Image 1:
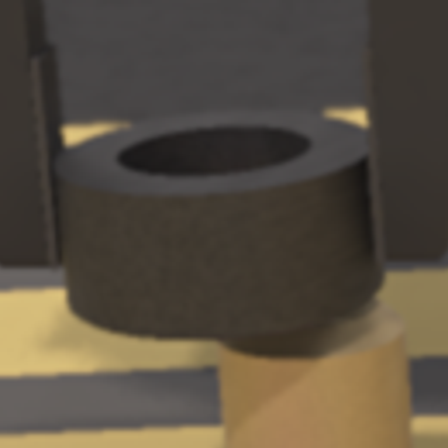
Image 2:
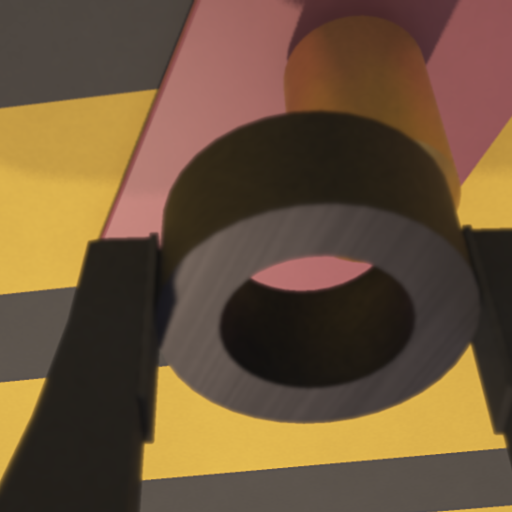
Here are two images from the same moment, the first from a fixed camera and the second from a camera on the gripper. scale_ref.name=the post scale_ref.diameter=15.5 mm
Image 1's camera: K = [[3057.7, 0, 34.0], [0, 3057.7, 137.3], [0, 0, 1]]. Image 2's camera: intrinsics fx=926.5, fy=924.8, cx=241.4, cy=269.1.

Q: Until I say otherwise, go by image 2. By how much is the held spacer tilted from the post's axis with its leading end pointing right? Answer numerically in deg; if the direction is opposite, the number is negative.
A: 0
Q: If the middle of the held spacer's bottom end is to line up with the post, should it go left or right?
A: right
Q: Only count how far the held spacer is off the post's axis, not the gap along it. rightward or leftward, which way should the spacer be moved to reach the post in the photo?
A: rightward
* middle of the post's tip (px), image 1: [308, 306]
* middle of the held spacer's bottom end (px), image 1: [225, 291]
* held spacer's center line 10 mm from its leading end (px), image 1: [215, 174]
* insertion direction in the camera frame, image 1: [0.09, 0.97, 0.24]
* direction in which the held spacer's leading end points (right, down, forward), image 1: [0.09, 0.97, 0.24]
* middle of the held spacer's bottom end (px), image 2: [306, 229]
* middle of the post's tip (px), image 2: [380, 217]
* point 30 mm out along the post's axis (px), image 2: [434, 503]
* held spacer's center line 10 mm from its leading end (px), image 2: [315, 309]
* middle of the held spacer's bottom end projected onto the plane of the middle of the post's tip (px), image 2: [305, 219]
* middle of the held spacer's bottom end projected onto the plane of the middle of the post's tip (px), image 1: [226, 307]
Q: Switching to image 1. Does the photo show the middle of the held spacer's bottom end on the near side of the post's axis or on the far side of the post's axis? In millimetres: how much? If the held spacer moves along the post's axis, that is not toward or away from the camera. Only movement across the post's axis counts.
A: far side, 1 mm
